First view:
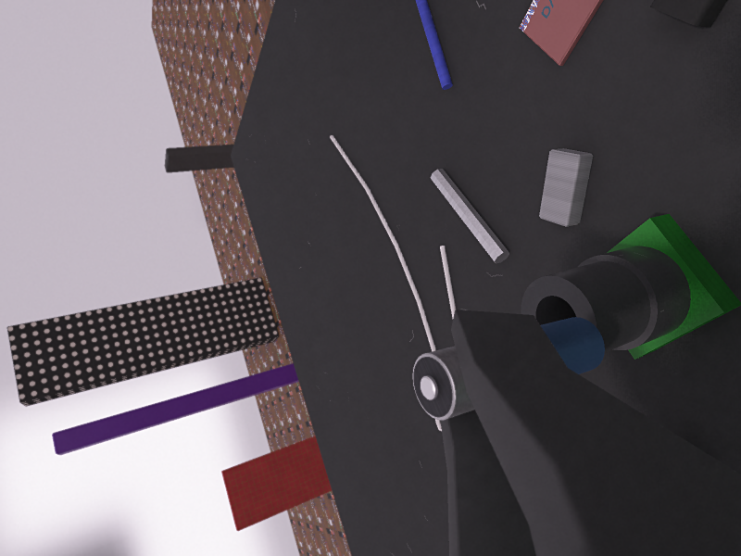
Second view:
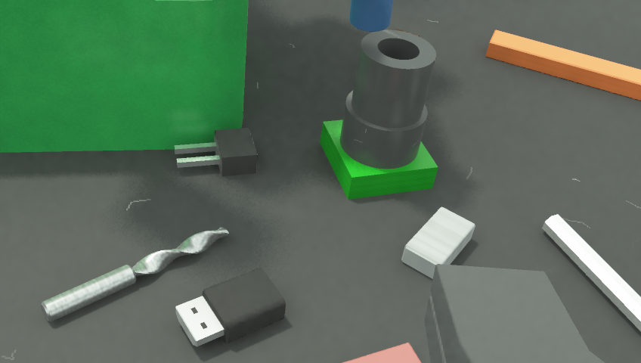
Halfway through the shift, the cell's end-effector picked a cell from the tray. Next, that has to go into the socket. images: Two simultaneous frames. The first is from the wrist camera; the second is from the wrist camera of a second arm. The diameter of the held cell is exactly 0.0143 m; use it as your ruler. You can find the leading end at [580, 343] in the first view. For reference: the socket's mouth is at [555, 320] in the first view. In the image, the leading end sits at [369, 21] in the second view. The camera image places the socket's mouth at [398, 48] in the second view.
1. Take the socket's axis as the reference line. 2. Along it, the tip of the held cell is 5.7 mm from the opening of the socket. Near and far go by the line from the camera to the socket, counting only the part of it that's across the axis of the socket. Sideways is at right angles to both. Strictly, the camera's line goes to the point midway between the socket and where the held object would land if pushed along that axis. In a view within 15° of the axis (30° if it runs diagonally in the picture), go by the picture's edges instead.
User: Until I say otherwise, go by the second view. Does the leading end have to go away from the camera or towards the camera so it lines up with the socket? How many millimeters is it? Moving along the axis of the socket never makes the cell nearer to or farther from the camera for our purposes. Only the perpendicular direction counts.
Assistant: towards, 5.1 mm
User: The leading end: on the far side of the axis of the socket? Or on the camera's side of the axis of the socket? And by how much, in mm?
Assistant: far side, 5.1 mm
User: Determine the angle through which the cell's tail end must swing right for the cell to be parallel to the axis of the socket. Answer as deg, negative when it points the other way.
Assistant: 2
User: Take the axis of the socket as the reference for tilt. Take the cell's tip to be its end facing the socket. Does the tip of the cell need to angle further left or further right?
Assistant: Further left
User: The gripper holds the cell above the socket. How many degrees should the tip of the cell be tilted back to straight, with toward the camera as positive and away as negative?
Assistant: +4°
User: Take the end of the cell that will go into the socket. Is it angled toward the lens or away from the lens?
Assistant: Away from the lens
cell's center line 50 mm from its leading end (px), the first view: [431, 386]
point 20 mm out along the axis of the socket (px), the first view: [505, 337]
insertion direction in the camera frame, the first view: [0.86, -0.19, 0.48]
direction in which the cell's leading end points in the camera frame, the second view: [-0.06, 0.72, 0.69]
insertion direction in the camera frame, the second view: [-0.11, 0.76, 0.64]
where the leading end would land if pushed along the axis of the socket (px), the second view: [367, 36]
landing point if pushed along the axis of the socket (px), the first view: [594, 338]
